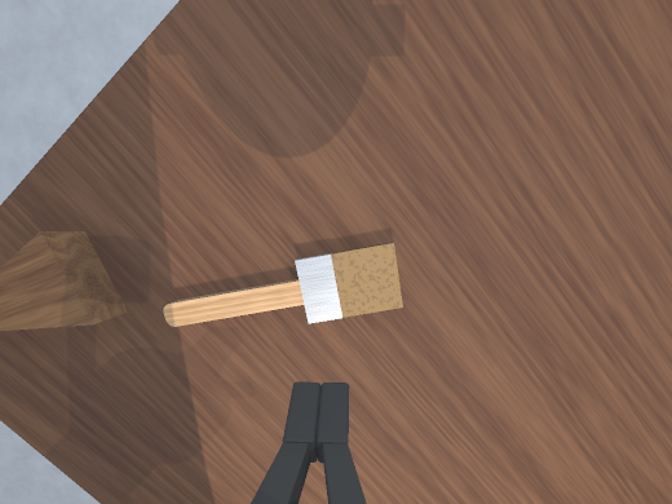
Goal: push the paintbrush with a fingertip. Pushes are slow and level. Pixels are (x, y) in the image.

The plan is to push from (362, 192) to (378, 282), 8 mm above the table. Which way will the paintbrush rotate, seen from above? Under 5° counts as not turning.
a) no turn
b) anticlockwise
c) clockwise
c
